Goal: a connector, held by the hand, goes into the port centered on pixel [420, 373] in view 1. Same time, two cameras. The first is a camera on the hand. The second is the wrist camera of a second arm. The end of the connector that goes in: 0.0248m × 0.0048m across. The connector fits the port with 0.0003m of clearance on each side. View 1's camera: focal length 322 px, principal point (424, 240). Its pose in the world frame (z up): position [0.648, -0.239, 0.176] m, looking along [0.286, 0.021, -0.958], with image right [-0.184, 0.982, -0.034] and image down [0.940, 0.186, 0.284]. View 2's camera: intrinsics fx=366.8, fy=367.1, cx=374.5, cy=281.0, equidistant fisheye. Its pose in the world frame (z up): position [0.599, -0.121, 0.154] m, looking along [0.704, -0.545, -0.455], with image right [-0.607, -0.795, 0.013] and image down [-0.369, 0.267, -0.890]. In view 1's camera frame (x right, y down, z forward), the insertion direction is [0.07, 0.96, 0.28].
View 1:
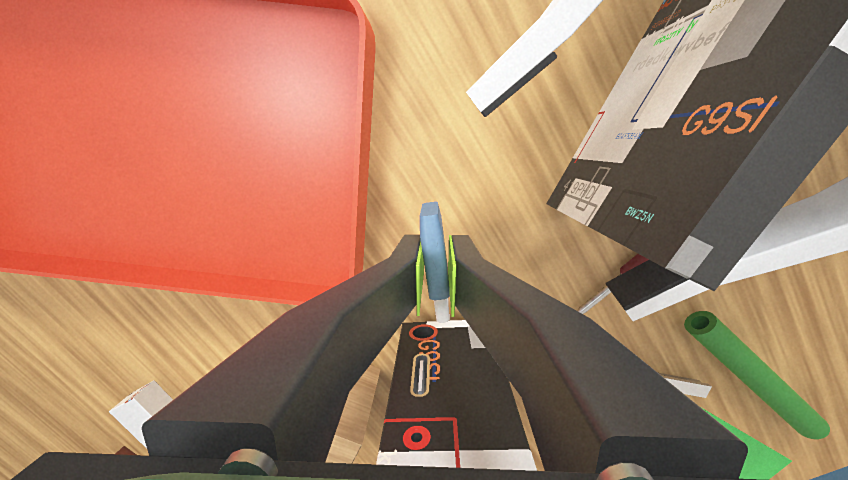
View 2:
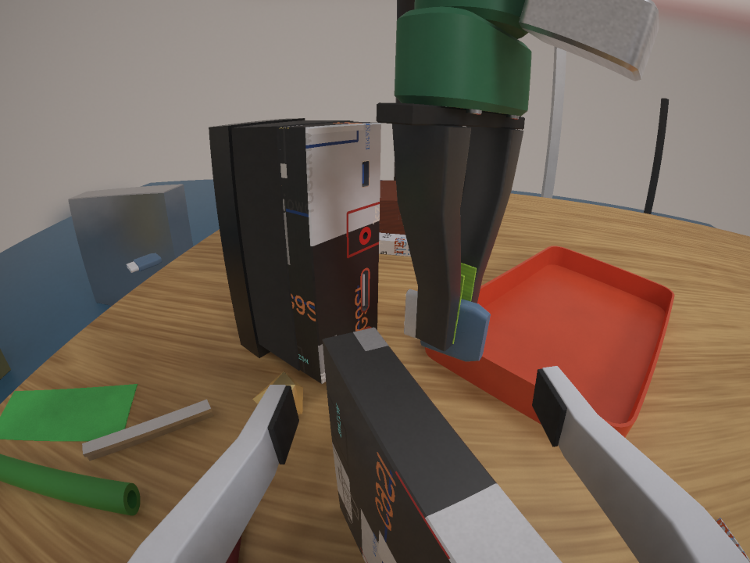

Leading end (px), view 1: (442, 306)
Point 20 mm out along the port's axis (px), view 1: (417, 333)
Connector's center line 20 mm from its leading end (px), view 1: (436, 259)
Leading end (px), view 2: (407, 312)
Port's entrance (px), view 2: (365, 290)
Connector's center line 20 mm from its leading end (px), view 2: (444, 324)
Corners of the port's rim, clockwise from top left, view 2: (361, 272), (368, 268), (368, 308), (362, 312)
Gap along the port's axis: 35 mm
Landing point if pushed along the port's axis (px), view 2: (351, 289)
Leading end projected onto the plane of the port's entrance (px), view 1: (446, 381)
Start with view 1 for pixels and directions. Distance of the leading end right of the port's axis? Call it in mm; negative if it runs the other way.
11
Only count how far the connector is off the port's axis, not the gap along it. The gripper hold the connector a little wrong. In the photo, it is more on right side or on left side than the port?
Right side
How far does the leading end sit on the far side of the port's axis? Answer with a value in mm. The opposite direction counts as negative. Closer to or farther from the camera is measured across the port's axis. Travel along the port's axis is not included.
-6
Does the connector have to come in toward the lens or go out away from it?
out
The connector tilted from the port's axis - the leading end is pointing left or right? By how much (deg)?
Right, 4°
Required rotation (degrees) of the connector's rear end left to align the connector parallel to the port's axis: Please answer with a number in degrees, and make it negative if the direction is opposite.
-4
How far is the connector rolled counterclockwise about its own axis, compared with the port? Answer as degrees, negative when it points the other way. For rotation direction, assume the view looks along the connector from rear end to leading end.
0
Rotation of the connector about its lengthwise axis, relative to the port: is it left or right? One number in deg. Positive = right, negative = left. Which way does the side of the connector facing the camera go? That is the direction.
0
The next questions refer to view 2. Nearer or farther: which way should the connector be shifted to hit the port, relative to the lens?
Farther
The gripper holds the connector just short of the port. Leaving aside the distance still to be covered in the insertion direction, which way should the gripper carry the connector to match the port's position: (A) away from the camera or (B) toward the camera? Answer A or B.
A
